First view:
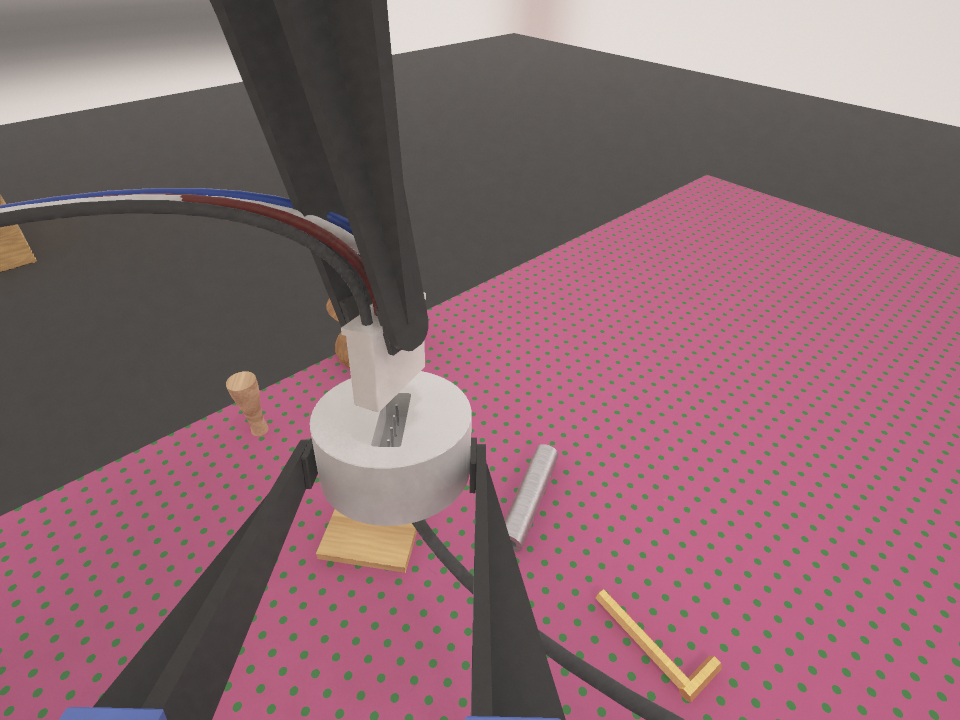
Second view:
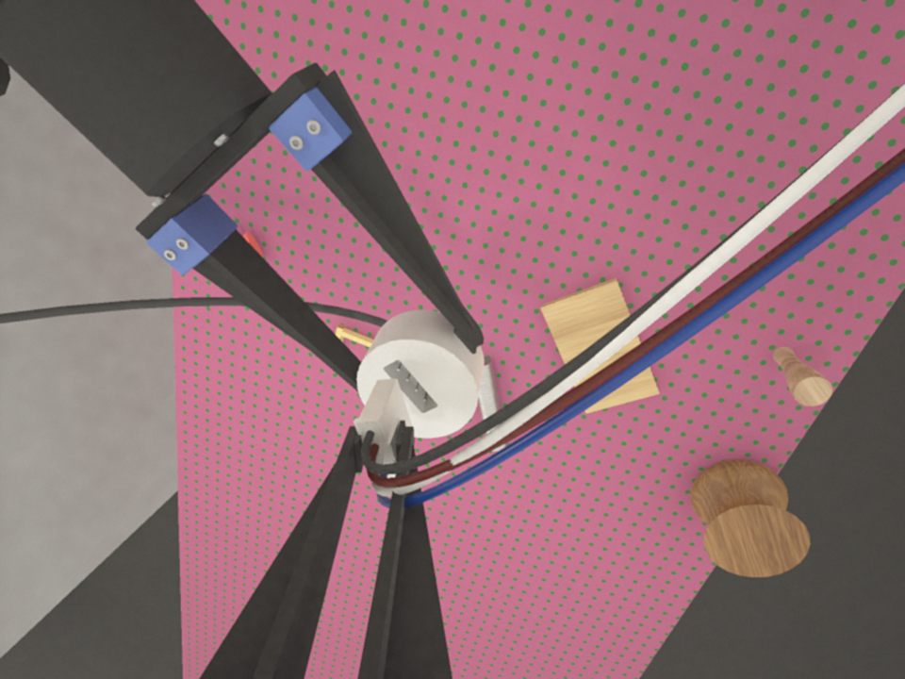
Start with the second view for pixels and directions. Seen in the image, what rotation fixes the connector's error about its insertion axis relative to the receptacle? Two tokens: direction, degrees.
anticlockwise 24
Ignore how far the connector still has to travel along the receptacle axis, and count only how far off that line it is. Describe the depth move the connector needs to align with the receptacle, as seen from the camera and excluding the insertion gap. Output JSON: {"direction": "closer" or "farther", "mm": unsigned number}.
{"direction": "farther", "mm": 1}
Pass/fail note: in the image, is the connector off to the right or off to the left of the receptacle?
Off to the left
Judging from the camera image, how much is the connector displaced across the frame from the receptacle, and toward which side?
3 mm toward the left
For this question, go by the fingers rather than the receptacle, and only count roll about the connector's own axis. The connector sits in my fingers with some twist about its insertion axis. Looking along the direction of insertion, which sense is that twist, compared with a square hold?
Counterclockwise
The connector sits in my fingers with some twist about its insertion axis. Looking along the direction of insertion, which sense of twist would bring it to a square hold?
Clockwise
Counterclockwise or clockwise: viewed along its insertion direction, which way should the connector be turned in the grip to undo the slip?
It should be turned clockwise in the grip.
